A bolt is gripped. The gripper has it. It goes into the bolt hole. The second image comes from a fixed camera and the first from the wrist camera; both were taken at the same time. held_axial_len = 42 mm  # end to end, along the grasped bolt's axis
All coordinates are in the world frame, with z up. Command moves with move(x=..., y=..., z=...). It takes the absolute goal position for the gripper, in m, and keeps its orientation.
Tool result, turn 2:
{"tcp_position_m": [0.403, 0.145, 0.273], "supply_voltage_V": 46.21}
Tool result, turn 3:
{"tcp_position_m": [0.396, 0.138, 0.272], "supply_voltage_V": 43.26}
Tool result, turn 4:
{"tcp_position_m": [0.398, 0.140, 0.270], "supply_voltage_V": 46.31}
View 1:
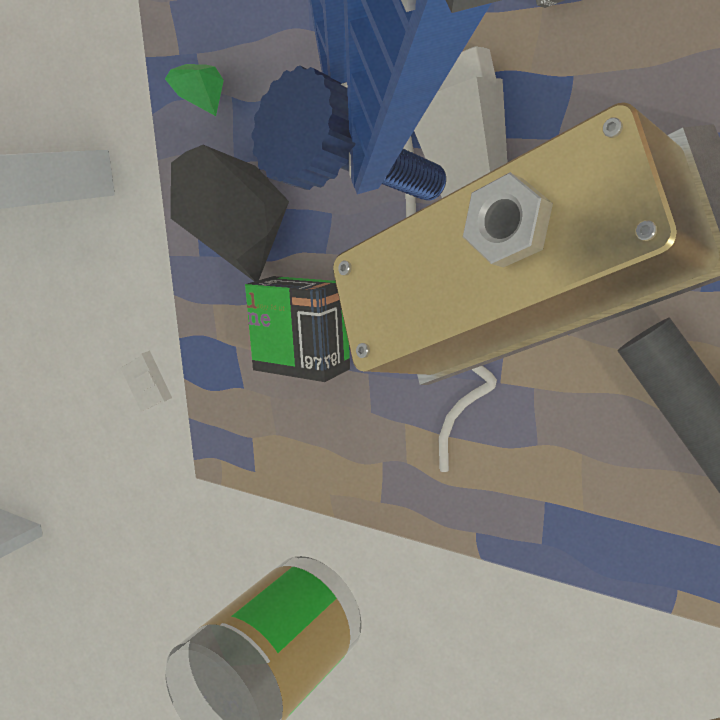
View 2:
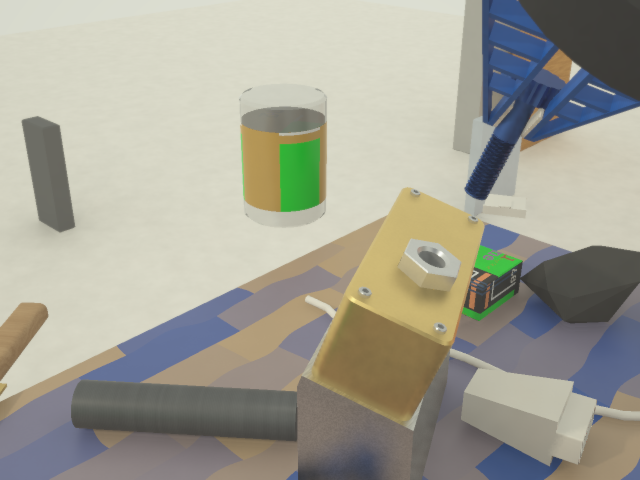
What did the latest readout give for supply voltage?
46.31 V
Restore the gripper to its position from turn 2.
move(x=0.403, y=0.145, z=0.273)
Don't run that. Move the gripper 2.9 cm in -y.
move(x=0.398, y=0.111, z=0.270)
